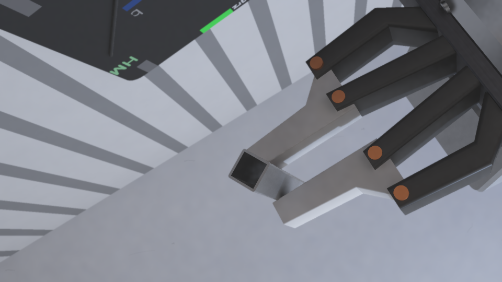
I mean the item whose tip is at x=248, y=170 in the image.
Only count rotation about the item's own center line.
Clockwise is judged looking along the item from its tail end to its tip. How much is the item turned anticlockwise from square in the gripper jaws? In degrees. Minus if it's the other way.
-29
